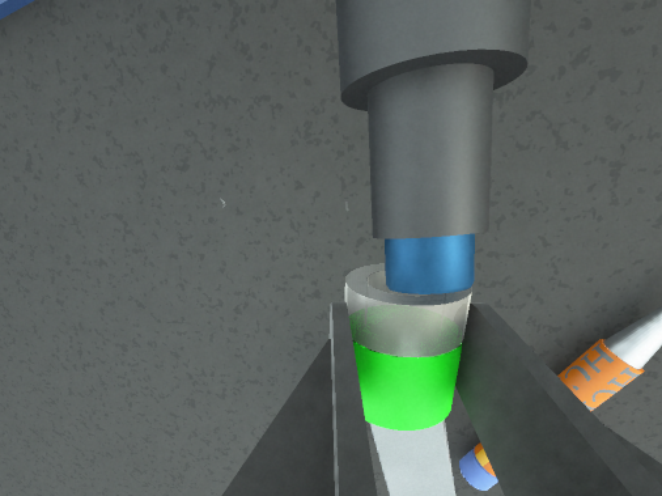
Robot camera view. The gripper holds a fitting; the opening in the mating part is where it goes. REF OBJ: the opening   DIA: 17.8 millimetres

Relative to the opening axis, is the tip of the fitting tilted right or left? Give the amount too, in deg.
Right, 7°

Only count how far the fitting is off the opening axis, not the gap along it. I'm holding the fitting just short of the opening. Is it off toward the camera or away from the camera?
It's off toward the camera.

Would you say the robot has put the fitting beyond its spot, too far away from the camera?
No

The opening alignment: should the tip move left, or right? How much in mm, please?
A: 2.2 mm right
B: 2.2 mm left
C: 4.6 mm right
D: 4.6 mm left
D

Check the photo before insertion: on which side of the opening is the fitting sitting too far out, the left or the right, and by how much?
The right, 4.6 mm

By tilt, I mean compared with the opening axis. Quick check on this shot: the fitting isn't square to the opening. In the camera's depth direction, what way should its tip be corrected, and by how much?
Away from the camera, 9°

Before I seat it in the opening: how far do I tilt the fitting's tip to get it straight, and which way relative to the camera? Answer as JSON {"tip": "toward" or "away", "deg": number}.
{"tip": "away", "deg": 9}

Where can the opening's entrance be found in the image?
(406, 281)

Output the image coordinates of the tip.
(428, 286)

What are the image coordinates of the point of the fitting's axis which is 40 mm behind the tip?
(427, 69)

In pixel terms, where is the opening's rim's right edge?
(448, 285)

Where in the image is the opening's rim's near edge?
(403, 295)

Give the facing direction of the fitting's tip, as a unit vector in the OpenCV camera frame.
[0.08, 0.97, 0.23]

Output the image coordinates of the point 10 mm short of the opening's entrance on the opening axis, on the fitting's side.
(411, 237)

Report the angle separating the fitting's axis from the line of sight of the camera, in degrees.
79°

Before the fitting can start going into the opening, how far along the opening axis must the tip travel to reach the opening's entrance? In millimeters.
1.7 mm

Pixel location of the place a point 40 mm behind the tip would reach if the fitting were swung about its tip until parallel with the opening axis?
(458, 55)

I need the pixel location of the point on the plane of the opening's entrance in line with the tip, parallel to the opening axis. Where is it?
(427, 293)
